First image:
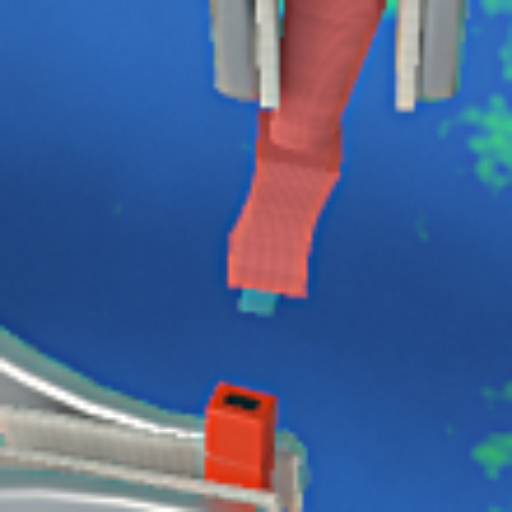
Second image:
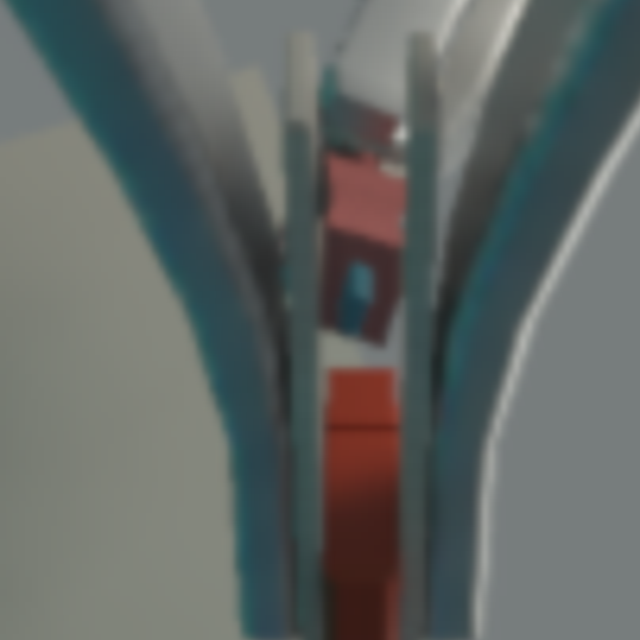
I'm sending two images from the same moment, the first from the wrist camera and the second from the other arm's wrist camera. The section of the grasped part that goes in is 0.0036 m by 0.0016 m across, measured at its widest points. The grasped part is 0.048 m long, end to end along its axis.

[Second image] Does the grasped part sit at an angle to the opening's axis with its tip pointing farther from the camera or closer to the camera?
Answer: Closer
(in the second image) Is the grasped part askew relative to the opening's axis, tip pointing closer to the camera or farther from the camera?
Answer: Closer
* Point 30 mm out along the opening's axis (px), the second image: (361, 201)
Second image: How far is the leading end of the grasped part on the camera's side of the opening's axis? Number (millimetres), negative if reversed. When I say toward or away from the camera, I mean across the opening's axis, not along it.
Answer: -1.2
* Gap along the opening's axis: 14.3 mm
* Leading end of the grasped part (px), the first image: (256, 308)
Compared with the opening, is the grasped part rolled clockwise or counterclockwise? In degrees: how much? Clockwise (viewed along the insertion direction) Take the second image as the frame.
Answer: Unclear from this view: somewhere between 4 degrees counterclockwise and 37 degrees counterclockwise. A closer look or another angle would help.
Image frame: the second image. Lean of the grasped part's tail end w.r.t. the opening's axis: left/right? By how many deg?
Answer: 0 degrees
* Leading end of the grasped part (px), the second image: (353, 317)
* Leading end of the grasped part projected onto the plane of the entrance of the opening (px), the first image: (253, 401)
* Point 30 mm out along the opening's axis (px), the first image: (247, 192)
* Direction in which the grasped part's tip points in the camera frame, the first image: [-0.23, 0.66, 0.72]
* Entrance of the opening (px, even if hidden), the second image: (361, 407)
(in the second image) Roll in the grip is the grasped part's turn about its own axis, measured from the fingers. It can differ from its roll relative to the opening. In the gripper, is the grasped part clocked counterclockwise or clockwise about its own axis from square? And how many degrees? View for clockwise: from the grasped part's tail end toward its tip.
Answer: Unclear from this view: somewhere between 18 degrees clockwise and 16 degrees counterclockwise. I'd look again from closer, or from another side.
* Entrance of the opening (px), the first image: (241, 401)
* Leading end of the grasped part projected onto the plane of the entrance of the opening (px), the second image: (353, 422)
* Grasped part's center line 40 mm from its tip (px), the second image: (357, 153)
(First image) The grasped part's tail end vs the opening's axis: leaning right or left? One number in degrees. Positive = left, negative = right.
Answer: -9
